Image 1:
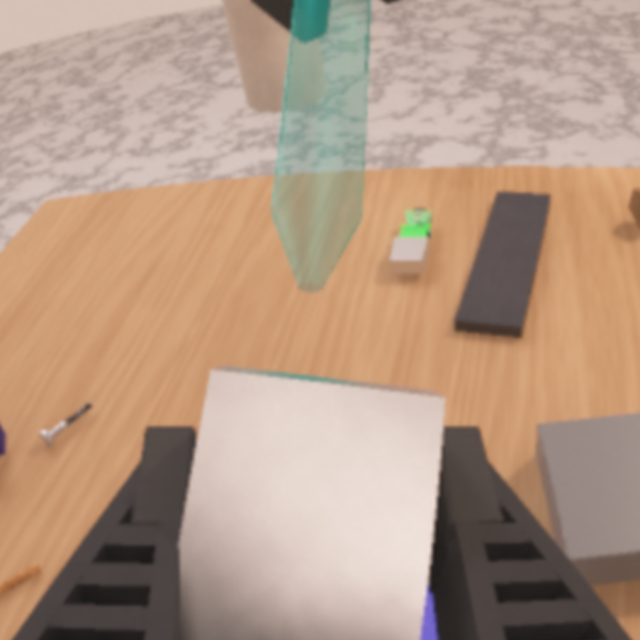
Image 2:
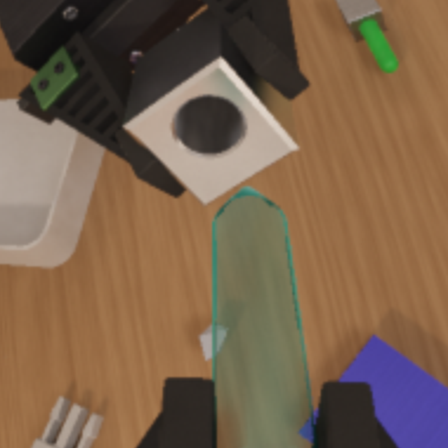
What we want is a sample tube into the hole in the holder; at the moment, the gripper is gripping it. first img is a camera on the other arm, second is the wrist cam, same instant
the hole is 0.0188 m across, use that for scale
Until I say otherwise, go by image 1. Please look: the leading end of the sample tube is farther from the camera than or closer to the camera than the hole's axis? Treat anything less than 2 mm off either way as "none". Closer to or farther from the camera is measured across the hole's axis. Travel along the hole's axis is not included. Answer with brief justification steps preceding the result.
Image 1: leading end at [310, 287], hole at [317, 406]
Image 2: leading end at [246, 193], hole at [209, 127]
Let g be the gap along the axis, d the offset away from image 1's camera, and s the offset to the right in image 1
s ≈ -4.1 mm
In image 1 it looks 21.4 mm out along the axis: 0.94 g - 0.33 d - 0.01 s = 21.4
In image 2 it looks 16.5 mm out along the axis: 0.5 g + 0.63 d + 0.6 s = 16.5
Solving: g = 26.0 mm, d = 9.4 mm
Answer: farther
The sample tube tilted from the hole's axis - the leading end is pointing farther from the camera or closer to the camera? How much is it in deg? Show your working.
Leading end at [310, 287]
50 mm back along its center line: [327, 80]
If it were straight, that would be at [339, 89]
The difference has a component of 7.7 px closer to the camera
At about 3.07 px/mm, that's 7.7 / 3.07 = 2.5 mm
Its rear end leans asin(2.5 / 50) = 3° that way, so its leading end points farther from the camera
Answer: 3° farther
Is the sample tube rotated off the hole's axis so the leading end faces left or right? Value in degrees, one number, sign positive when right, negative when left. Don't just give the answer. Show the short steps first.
Leading end at [310, 287]
50 mm back along its center line: [327, 80]
If it were straight, that would be at [339, 89]
The difference has a component of 13.1 px left
At about 4.69 px/mm, that's 13.1 / 4.69 = 2.8 mm
Its rear end leans asin(2.8 / 50) = 3° that way, so its leading end points right
Answer: 3
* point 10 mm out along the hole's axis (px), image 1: [325, 349]
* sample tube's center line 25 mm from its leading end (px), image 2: [251, 250]
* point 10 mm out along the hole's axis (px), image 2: [208, 146]
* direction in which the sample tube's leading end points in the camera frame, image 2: [-0.01, -0.74, 0.67]
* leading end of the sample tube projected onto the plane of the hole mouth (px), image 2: [244, 140]
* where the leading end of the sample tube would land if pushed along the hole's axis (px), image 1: [290, 420]
